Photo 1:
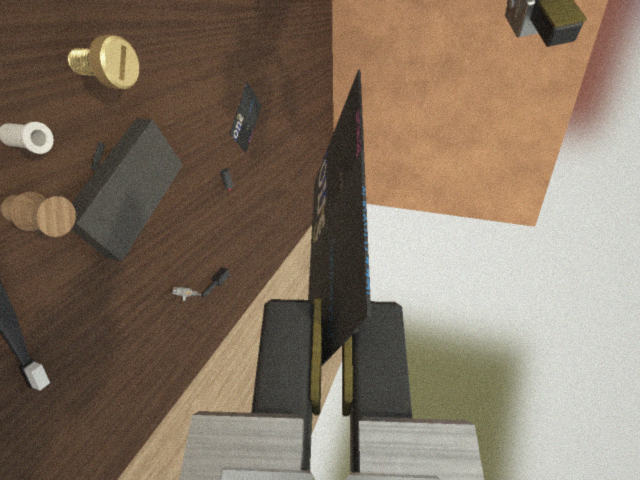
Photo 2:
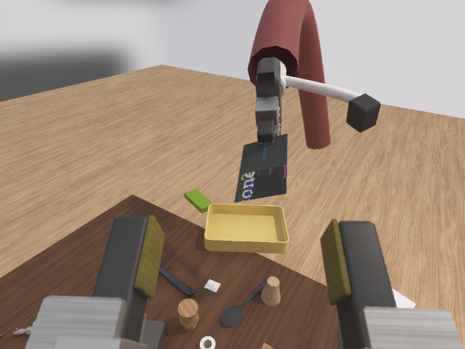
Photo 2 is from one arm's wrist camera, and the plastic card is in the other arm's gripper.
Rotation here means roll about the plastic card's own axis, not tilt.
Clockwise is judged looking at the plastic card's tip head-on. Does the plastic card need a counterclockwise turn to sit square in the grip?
No
